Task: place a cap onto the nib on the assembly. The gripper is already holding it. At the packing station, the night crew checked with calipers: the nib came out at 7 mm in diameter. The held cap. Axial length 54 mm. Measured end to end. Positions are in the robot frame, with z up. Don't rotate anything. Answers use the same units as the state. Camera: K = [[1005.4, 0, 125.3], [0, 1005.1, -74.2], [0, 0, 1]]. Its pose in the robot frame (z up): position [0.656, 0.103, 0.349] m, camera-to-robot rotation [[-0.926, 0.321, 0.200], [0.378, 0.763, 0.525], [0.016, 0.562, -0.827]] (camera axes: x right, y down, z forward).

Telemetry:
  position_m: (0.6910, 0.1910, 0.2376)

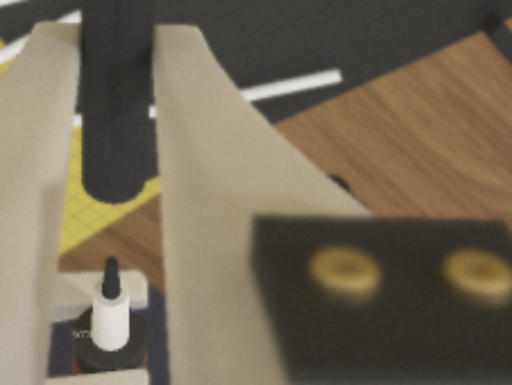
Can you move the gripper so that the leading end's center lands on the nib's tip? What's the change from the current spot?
(0.0103, 0.0241, -0.0052)
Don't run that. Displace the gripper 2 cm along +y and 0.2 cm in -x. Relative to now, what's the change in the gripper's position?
(-0.0020, 0.0200, 0.0000)
